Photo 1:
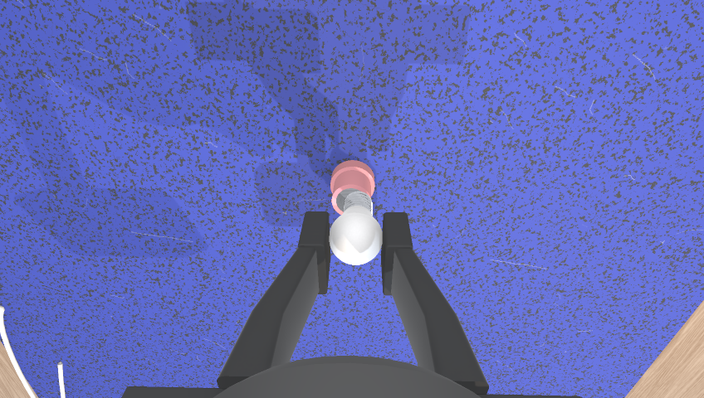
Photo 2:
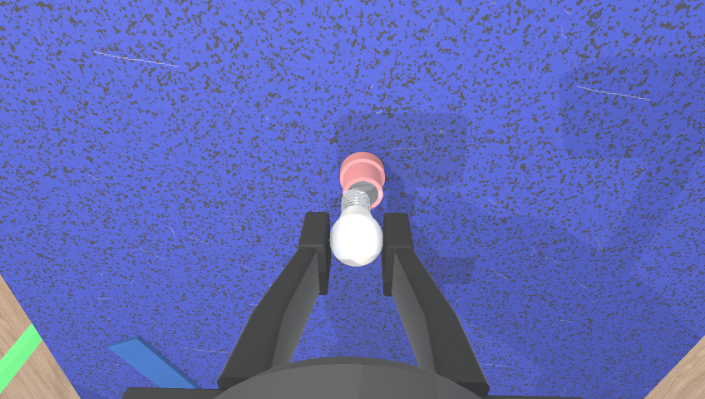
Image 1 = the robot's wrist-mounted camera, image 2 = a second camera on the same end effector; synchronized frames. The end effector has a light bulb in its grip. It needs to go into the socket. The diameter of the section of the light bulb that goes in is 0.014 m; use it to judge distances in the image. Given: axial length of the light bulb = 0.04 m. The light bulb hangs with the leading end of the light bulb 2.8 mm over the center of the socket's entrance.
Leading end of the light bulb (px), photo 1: [358, 202]
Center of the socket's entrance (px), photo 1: [351, 201]
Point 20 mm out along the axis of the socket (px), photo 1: [349, 225]
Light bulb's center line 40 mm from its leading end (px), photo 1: [354, 254]
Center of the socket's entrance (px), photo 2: [362, 194]
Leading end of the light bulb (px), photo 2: [355, 199]
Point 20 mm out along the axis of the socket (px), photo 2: [363, 219]
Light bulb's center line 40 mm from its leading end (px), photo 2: [356, 257]
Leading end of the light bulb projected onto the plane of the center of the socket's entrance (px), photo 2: [355, 196]
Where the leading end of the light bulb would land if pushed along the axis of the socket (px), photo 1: [358, 199]

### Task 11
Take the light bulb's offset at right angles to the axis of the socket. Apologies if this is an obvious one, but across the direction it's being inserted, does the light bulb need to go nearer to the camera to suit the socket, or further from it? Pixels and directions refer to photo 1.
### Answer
further

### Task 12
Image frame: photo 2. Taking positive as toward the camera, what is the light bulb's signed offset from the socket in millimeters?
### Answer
-1.1 mm
